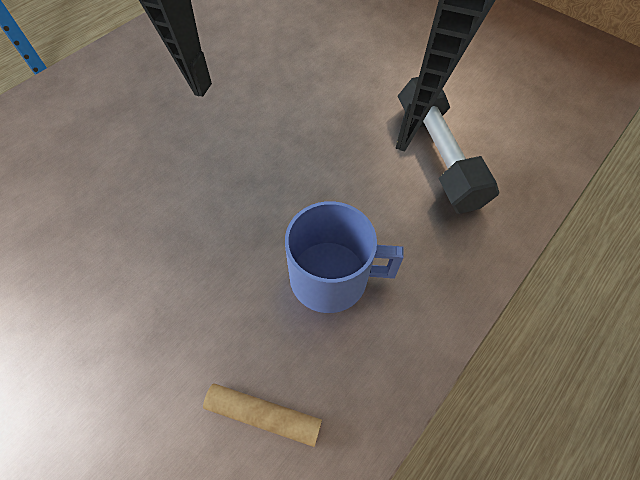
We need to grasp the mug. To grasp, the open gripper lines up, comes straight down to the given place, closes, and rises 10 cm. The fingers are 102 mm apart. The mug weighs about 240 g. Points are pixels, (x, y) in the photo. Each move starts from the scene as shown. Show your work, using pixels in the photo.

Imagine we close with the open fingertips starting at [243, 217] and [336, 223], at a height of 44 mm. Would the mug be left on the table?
Way in: a finger hits the mug at [338, 205].
Answer: Yes.

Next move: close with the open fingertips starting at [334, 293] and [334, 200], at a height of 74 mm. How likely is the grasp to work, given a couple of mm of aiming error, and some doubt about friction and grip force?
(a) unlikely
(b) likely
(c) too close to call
Way in: clear.
The fingers overlap it by 11 mm from their tips.
Width at the pads: 86 mm
Once gripped, the pads press on it head-on.
Weight: about 240 g
Center of mass: [334, 262], 4 mm horizontally from the middle of where it's gripped
The pads can hold that.
Answer: b

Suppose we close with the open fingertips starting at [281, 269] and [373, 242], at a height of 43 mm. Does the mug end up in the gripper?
Way in: clear.
The fingers overlap it by 42 mm from their tips.
Width at the pads: 86 mm
Once gripped, the pads press on it head-on.
Weight: about 240 g
Center of mass: [334, 262], 7 mm horizontally from the middle of where it's gripped
The pads can hold that.
Answer: Yes.
